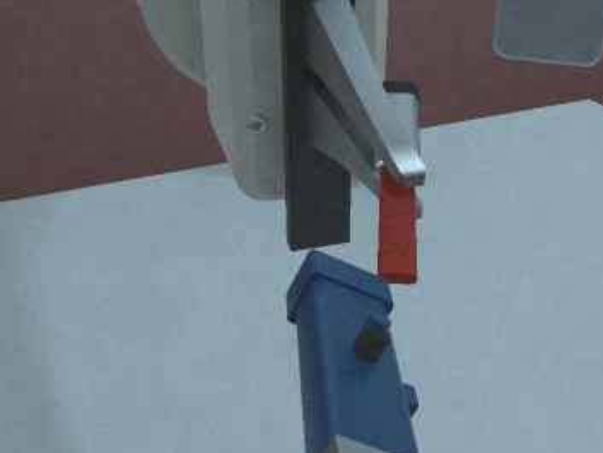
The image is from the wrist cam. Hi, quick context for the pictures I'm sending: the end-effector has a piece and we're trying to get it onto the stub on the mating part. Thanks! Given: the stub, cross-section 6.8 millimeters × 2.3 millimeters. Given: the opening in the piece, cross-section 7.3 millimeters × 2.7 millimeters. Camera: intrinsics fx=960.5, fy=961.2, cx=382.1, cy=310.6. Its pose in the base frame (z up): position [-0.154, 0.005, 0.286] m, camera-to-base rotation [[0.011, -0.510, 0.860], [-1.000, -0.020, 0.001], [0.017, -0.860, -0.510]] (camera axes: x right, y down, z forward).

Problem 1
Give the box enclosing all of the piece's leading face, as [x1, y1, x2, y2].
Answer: [284, 246, 389, 326]
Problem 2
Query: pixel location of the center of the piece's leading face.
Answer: (337, 287)
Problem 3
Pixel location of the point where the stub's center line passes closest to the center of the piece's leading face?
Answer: (397, 289)
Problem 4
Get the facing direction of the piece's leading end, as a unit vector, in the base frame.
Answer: [0.99, 0.12, -0.01]
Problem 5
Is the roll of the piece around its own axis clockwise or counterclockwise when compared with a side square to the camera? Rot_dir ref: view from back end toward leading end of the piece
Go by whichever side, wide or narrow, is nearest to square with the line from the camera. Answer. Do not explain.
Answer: Clockwise
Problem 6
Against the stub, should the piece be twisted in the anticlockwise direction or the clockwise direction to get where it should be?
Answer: anticlockwise
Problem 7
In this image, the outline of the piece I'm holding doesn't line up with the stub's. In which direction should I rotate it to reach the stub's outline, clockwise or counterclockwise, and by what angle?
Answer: Counterclockwise, 27°.
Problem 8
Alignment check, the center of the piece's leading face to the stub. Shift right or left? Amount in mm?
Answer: Right, 10.0 mm
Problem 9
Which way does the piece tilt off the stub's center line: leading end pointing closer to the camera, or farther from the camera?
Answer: Farther
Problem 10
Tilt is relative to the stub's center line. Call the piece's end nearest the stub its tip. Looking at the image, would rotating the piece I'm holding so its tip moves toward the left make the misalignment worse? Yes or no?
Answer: Yes
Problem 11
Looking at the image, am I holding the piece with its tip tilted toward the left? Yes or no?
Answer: Yes
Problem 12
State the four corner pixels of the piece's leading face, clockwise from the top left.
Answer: (310, 246), (389, 279), (361, 326), (284, 295)
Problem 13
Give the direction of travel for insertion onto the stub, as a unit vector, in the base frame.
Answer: [0.99, 0.00, 0.11]
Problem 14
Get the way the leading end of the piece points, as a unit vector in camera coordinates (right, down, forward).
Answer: [-0.11, -0.50, 0.86]
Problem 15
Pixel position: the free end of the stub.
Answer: (397, 278)
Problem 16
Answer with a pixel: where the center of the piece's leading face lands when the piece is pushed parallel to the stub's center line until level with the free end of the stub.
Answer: (338, 276)
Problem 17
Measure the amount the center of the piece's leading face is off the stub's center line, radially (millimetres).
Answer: 10.0 mm
